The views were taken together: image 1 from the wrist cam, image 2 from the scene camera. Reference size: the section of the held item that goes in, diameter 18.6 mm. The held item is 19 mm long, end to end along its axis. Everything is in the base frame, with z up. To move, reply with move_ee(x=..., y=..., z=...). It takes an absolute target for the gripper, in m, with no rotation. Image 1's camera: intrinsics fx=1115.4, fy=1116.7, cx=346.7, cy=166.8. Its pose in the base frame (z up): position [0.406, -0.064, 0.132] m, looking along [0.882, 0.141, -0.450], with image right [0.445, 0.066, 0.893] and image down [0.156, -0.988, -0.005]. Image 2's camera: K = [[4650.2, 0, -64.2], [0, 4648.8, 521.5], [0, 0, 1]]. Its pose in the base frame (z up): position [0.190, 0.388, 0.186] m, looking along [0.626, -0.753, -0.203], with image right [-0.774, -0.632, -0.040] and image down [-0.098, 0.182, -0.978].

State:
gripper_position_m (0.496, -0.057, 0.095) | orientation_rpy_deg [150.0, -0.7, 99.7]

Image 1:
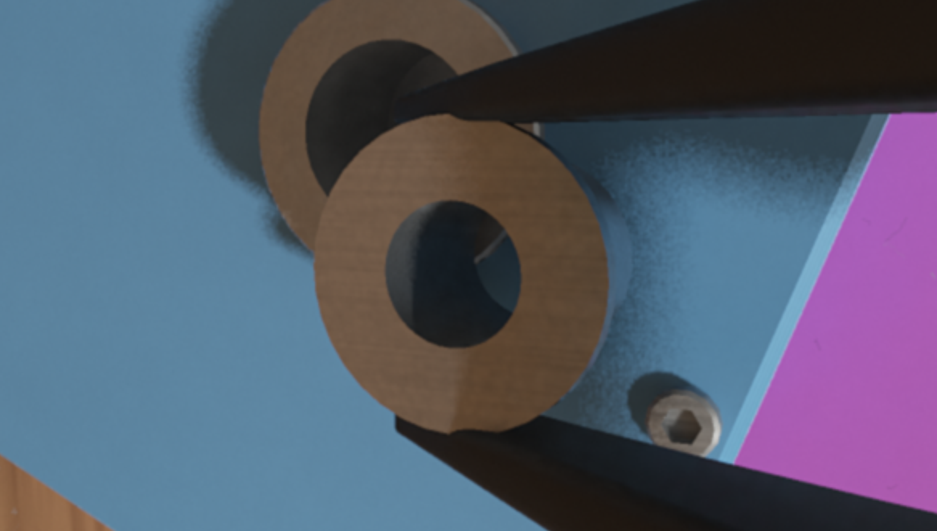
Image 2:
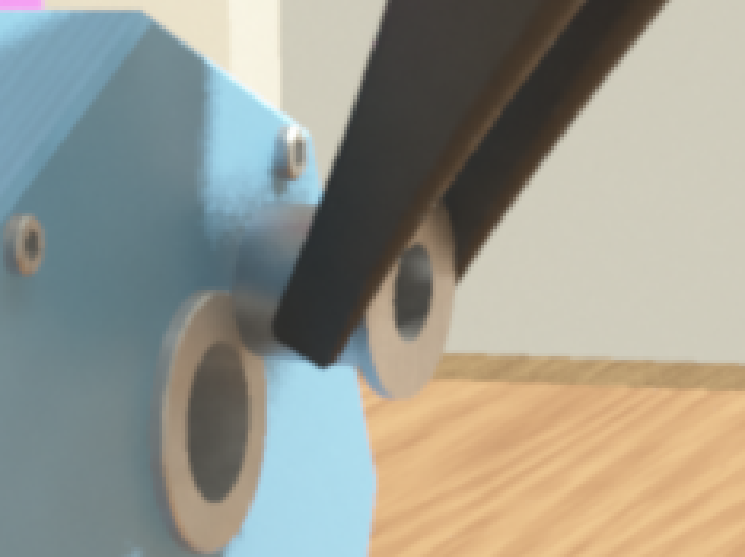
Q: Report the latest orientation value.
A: [150.0, -0.7, 99.7]
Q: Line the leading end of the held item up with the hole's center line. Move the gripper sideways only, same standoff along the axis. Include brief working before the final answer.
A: Now at (0.496, -0.057, 0.095)
Move by (-0.003, 0.011, -0.015)
x: 0.496 - 0.003 = 0.493
y: -0.057 + 0.011 = -0.046
z: 0.095 - 0.015 = 0.080
Answer: move_ee(x=0.493, y=-0.046, z=0.080)
